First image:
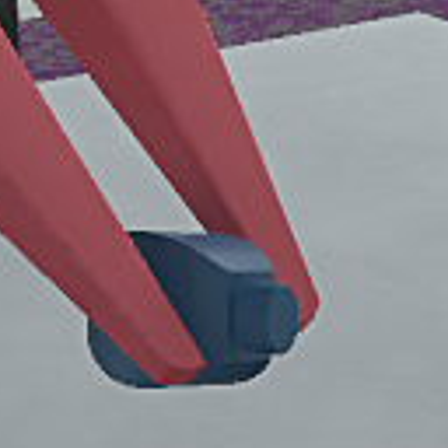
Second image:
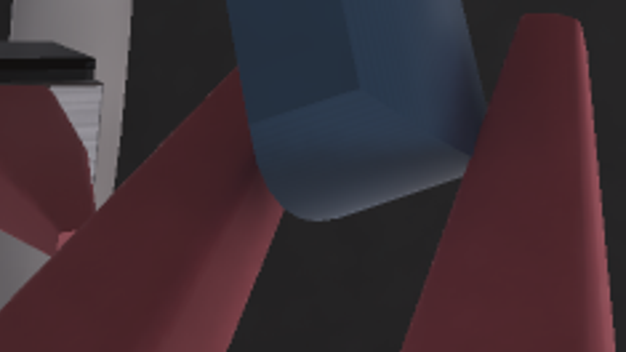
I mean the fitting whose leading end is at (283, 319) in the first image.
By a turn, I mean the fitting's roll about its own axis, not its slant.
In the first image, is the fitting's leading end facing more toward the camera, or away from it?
toward
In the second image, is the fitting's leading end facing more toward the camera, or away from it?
away
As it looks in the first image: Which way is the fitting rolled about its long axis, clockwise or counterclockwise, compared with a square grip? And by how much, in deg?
clockwise, 17 deg
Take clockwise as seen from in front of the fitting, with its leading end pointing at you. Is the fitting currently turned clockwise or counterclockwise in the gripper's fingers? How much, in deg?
clockwise, 17 deg
